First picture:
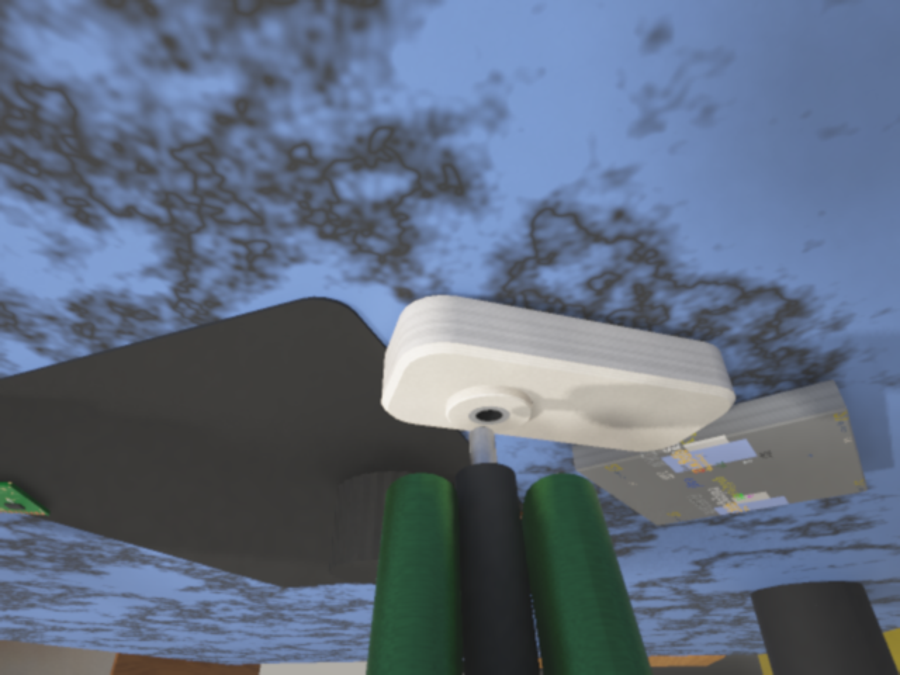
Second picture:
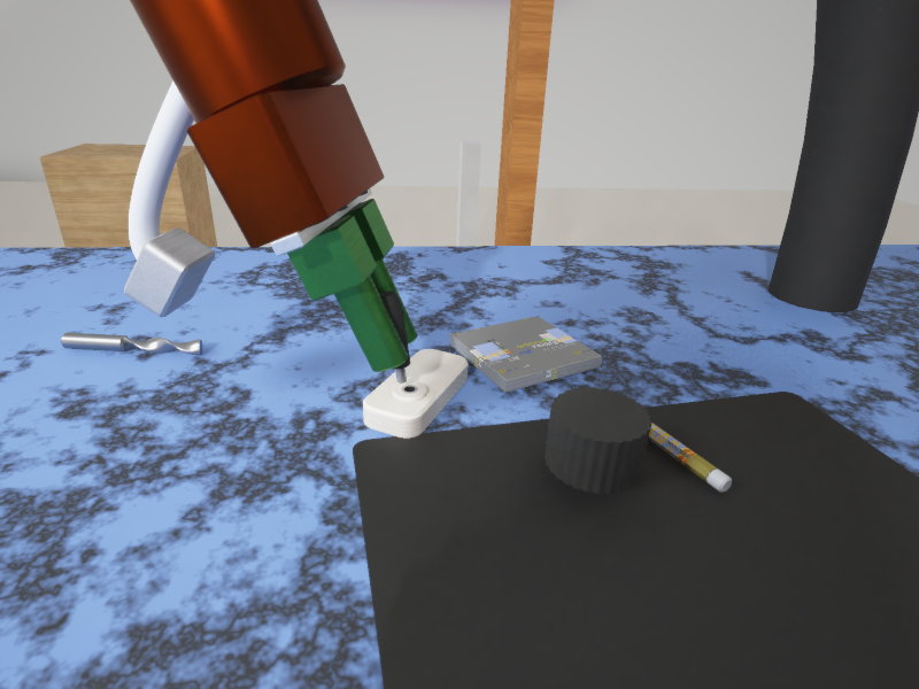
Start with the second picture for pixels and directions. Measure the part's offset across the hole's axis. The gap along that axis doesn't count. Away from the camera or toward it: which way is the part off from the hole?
toward

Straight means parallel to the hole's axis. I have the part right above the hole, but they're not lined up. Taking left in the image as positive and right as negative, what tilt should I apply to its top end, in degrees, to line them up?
-7°

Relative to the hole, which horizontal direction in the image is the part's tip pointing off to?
Right

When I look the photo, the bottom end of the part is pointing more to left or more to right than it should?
right

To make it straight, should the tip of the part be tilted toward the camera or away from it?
The tip should be tilted 3° away from the camera.

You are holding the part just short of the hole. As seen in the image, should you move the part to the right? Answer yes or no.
Yes

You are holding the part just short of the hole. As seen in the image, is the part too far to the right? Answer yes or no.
No

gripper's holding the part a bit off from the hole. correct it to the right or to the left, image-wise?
to the right
